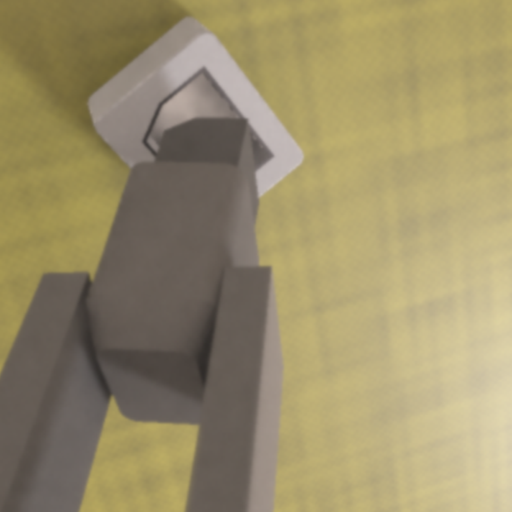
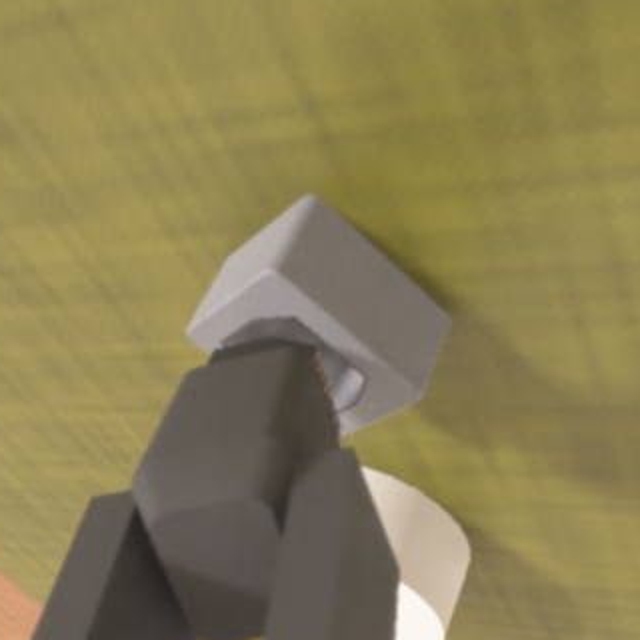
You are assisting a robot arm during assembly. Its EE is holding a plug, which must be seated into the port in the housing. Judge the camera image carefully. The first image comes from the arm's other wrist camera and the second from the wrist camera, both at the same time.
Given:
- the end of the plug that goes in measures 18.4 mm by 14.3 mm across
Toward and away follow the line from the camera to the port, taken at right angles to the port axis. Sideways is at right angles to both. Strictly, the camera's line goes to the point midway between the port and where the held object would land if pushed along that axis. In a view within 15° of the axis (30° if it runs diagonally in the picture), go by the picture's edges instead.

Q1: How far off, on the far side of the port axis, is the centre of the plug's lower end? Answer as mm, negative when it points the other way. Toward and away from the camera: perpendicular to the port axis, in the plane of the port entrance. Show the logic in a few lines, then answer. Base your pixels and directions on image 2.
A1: Image 2: tip at [281, 396], port at [301, 366]
Image 1: tip at [212, 160], port at [204, 142]
Let g be the gap along the axis, d the offset away from image 2's camera, and s the offset to the right in image 2
s ≈ -0.6 mm
In image 2 it looks 5.1 mm out along the axis: 0.82 g + 0.58 d = 5.1
In image 1 it looks -0.6 mm across the axis (right is positive): 0.91 d - 0.42 s = -0.6
Solving: g = 6.9 mm, d = -0.9 mm
So: -0.9
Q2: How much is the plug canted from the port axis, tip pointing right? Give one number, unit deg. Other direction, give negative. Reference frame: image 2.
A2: -4
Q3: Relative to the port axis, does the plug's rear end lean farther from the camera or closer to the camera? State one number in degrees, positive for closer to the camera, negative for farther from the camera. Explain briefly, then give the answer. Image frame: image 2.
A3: If it were straight, the plug would be seen about 57° from end-on
It's seen about 25° from end-on
Its rear end leans 57 - 25 = 32° closer to the camera, so its tip points farther from the camera
So: 32
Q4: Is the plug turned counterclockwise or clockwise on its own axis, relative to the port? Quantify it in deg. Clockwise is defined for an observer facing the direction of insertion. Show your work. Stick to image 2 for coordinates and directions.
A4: Across its tip, its midline runs from [235, 406] to [329, 385]
Matched to the port, that would run from [249, 426] to [315, 364]
So it's rolled about 30° clockwise
So: 30° clockwise
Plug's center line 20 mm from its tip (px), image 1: [191, 246]
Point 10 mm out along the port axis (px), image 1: [216, 159]
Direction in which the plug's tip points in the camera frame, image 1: [0.08, -0.77, 0.63]
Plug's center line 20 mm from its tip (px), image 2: [263, 460]
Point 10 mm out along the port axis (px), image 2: [276, 417]
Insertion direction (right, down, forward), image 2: [0.30, -0.81, 0.51]
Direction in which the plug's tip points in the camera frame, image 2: [-0.01, -0.51, 0.86]
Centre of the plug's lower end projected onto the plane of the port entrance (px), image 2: [299, 361]
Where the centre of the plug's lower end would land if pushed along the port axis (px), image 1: [204, 148]
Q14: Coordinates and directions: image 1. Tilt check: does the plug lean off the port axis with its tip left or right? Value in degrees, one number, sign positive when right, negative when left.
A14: 21
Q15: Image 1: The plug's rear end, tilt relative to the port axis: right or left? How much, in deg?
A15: 21° left
